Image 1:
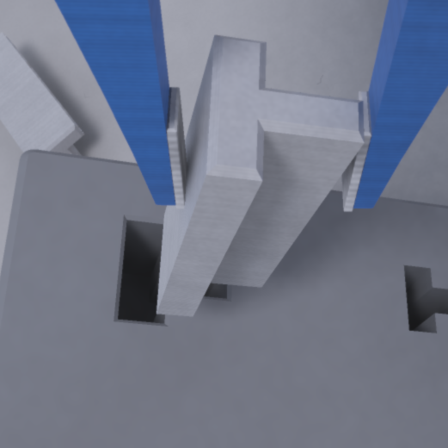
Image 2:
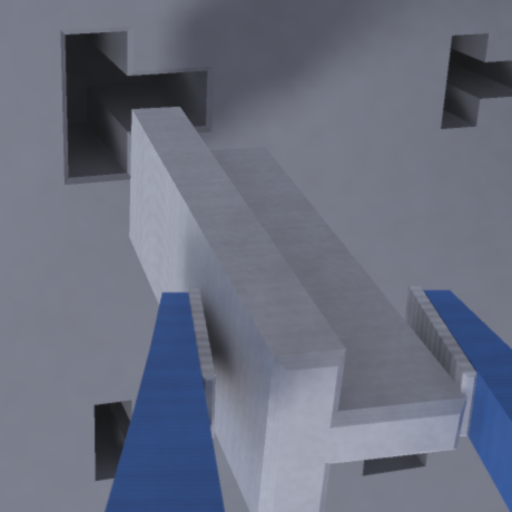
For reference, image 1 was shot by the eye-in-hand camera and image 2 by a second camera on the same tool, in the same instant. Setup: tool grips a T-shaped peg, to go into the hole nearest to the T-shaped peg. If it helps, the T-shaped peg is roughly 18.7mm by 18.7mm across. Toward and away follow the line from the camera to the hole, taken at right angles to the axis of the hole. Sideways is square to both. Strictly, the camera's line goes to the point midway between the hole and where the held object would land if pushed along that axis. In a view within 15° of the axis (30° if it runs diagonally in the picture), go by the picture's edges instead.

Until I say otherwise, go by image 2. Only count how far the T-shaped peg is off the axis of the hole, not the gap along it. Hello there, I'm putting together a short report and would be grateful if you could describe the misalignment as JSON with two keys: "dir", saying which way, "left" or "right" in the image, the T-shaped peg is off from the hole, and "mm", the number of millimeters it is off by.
{"dir": "right", "mm": 4.0}
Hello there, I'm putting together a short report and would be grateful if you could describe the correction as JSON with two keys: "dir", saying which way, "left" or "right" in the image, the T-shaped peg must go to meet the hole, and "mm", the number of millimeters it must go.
{"dir": "left", "mm": 4.0}
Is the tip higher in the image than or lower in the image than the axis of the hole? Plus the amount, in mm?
lower, 5.2 mm
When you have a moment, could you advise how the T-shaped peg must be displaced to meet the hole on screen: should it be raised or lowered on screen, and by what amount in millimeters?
Raised, 5.2 mm
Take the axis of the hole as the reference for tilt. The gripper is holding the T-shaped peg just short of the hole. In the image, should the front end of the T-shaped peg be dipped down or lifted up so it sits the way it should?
down
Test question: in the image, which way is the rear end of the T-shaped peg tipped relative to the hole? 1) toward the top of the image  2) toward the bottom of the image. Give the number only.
2
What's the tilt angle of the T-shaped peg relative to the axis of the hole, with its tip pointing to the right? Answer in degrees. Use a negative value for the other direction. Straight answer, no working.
3
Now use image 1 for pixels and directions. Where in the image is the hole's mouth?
[176, 272]
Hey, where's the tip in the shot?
[211, 269]
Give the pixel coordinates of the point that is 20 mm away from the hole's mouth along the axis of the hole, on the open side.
[195, 230]
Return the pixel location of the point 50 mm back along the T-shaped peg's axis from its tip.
[269, 151]
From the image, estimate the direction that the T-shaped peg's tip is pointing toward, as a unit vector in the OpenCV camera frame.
[-0.22, 0.39, 0.89]
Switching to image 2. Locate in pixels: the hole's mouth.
[139, 104]
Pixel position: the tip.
[196, 167]
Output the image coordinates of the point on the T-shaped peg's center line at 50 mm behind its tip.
[322, 367]
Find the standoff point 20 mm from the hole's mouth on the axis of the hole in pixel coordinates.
[178, 143]
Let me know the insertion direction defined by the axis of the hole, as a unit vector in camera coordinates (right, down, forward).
[-0.24, -0.40, 0.89]
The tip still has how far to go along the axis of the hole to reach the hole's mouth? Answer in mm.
15.2 mm
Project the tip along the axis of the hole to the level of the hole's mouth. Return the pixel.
[165, 136]
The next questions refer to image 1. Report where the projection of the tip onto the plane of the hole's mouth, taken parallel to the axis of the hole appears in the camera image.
[195, 298]
